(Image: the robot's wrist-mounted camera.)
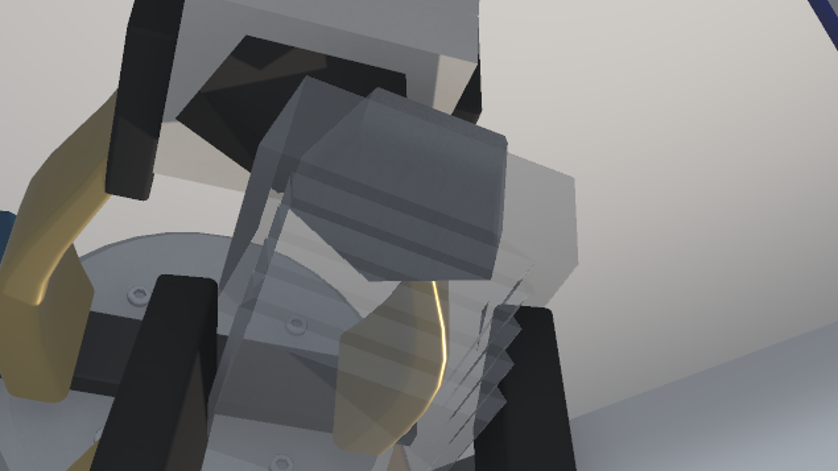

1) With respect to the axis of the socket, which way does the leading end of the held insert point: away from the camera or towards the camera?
Away
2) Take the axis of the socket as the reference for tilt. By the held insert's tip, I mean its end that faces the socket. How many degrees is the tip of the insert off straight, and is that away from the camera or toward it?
2°, away from the camera
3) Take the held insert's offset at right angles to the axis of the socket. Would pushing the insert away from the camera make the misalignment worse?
Yes
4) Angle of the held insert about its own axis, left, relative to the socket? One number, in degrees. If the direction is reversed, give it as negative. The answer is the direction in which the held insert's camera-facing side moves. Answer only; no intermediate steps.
1
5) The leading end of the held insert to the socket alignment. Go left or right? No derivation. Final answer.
Left
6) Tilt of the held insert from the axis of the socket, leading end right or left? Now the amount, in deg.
Right, 11°
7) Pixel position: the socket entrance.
(303, 122)
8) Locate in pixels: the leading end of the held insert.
(415, 165)
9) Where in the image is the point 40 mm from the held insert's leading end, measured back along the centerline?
(336, 425)
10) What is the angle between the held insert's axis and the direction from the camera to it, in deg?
51°
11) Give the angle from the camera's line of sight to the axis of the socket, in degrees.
51°
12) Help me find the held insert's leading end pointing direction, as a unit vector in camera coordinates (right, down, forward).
[0.22, -0.77, 0.60]
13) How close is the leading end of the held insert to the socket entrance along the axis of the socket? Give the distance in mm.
3.7 mm
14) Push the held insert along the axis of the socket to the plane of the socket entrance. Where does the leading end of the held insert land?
(417, 143)
